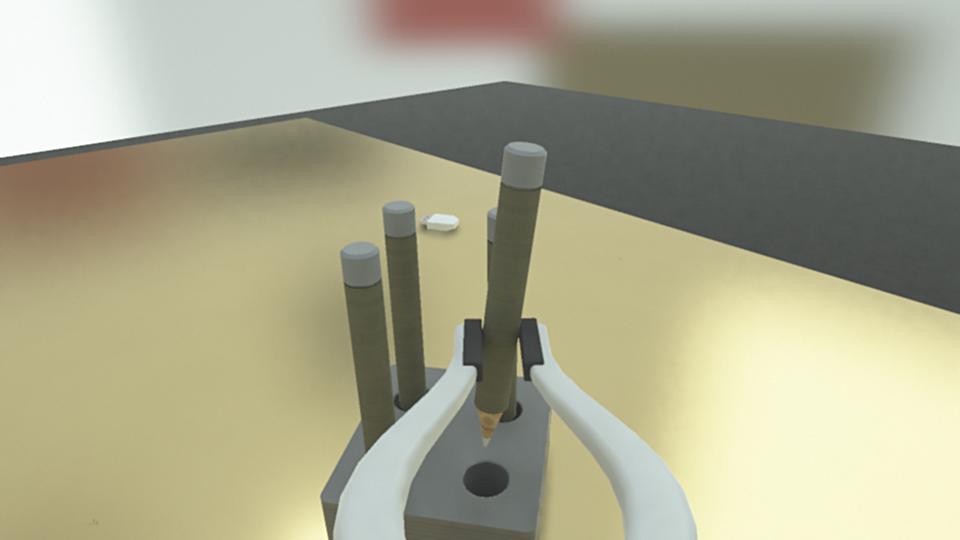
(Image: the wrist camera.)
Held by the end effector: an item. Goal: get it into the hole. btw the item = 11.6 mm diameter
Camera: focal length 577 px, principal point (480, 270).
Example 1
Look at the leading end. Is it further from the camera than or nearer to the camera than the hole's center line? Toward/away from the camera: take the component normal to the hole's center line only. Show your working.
Leading end at (485, 445), hole at (486, 478)
Gap along the axis ≈ 9.5 mm
Pushed straight in, it lands at (485, 465)
Its miss has a component of 12.4 px further from the camera
Scale that way ≈ 2.12 px/mm
Offset = 12.4 / 2.12 = 5.8 mm
Answer: further
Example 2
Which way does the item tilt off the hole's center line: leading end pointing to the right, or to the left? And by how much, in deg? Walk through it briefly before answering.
Leading end at (485, 445)
50 mm back along its center line: (501, 325)
If it were straight, that would be at (484, 324)
The difference has a component of 17.2 px to the right
At about 3.17 px/mm, that's 17.2 / 3.17 = 5.4 mm
Its back end leans asin(5.4 / 50) = 6° that way, so its leading end points to the left
Answer: 6° left
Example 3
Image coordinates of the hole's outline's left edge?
(463, 478)
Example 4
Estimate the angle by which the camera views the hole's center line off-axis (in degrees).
44
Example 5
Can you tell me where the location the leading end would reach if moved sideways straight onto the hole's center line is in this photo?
(485, 457)
